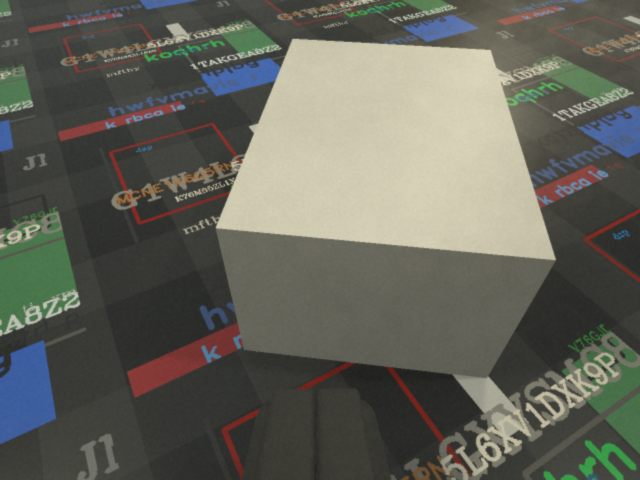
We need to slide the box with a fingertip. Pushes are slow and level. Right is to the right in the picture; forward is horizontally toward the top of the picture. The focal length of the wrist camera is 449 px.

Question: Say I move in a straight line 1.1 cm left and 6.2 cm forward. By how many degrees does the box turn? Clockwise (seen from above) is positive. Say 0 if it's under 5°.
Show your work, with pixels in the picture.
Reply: The push goes from (316, 442) to (281, 236).
In the picture, it goes mostly up.
The center of mass is at (377, 187). Projected to the push's height, it's at (378, 182).
The push's line passes left of the center of mass.
Pushing up, left of the center of mass, turns it clockwise.
Answer: 16
